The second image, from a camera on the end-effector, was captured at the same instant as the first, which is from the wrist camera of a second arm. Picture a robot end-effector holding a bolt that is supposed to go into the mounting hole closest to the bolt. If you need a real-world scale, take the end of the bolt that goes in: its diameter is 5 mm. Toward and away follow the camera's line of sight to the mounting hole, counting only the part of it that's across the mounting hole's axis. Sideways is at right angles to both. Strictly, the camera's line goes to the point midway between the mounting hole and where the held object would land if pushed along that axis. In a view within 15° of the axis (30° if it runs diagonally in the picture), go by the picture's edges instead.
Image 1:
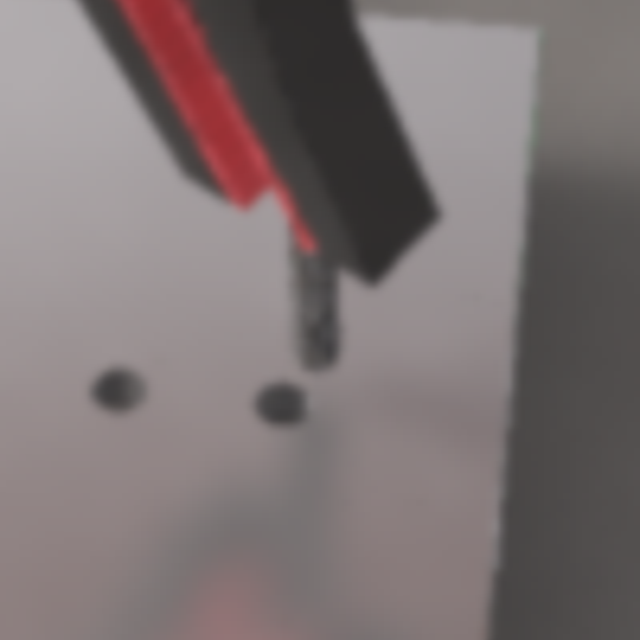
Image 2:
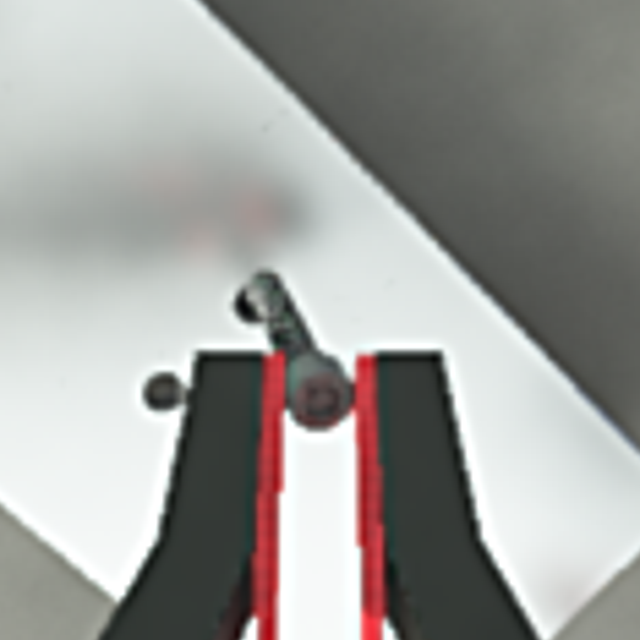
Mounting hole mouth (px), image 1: (283, 404)
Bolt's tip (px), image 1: (316, 355)
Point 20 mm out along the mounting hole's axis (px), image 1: (284, 265)
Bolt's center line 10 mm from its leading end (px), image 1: (314, 287)
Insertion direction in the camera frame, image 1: [0.02, 0.63, 0.78]
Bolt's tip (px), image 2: (264, 287)
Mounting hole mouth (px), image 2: (255, 304)
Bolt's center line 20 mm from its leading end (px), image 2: (298, 354)
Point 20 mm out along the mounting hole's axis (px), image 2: (287, 365)
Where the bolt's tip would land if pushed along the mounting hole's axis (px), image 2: (257, 274)
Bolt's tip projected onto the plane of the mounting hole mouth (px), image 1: (315, 386)

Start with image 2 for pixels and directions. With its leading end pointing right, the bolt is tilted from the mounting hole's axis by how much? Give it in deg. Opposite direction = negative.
1

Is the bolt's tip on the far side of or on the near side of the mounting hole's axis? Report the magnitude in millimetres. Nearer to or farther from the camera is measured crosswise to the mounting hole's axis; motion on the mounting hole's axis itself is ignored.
3.4 mm to the near side

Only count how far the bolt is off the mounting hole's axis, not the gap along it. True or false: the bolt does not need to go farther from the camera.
False

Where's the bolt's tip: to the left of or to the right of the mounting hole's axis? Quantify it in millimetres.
2.0 mm right

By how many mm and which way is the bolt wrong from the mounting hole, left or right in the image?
2.0 mm right
